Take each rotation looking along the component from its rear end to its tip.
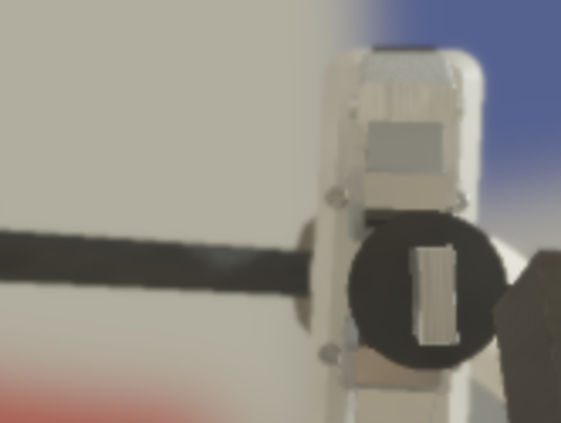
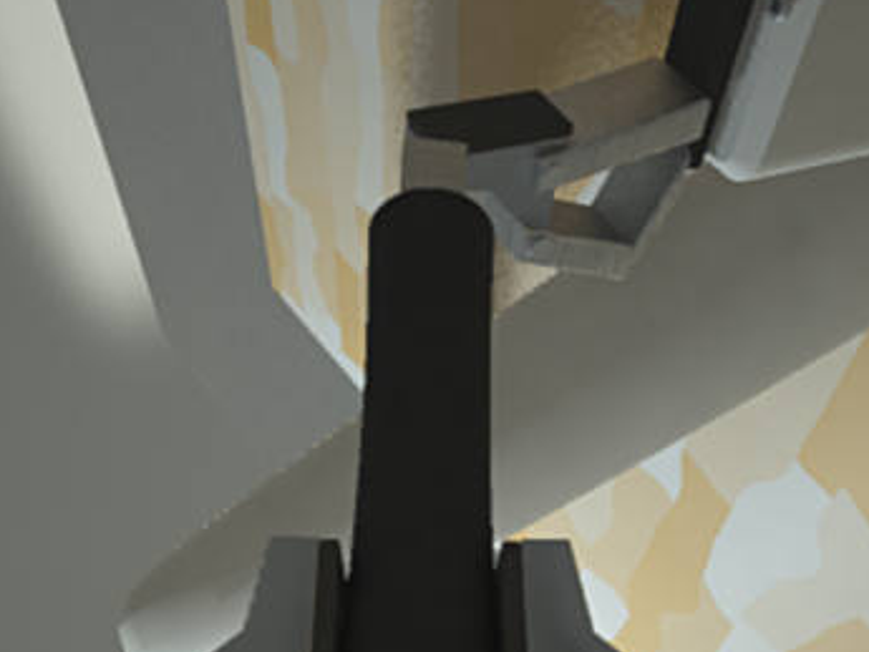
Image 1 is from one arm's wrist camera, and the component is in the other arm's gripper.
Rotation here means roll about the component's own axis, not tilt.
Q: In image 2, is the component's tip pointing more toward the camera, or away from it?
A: away
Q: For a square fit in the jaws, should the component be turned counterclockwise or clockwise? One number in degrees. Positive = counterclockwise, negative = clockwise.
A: +5
